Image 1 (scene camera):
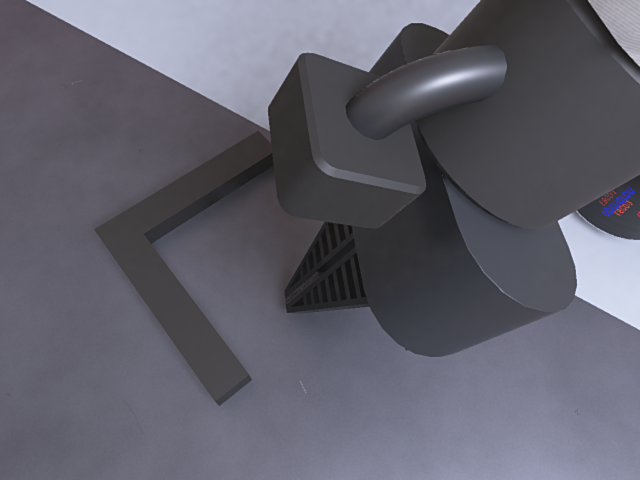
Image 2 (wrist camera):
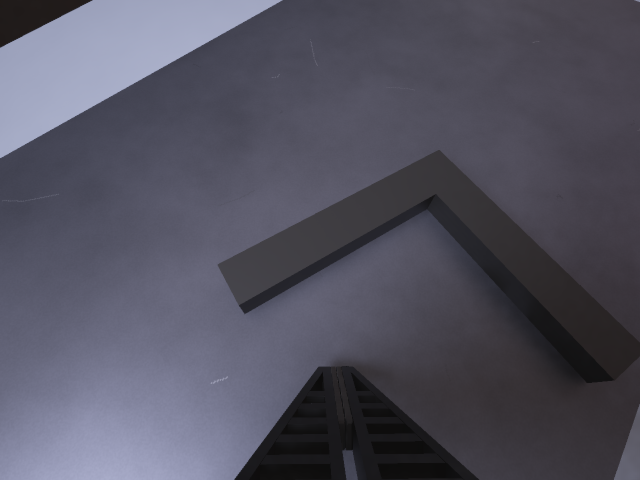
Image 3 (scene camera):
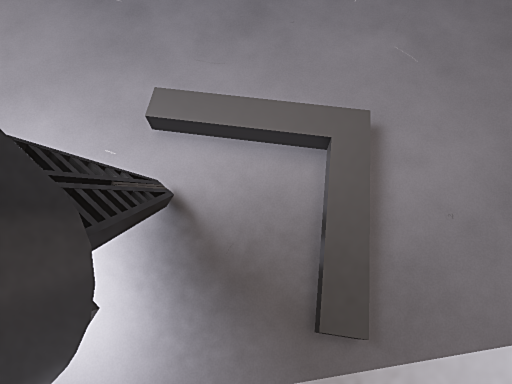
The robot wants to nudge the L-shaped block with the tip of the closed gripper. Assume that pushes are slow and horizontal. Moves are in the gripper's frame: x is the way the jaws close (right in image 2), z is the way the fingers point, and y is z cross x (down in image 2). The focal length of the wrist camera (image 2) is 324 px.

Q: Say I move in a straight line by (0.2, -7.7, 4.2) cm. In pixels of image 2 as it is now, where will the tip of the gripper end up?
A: (334, 195)

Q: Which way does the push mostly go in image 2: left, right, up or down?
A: up

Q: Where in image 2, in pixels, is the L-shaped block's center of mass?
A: (423, 243)

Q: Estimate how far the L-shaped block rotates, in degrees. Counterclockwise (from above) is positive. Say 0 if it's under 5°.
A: -26
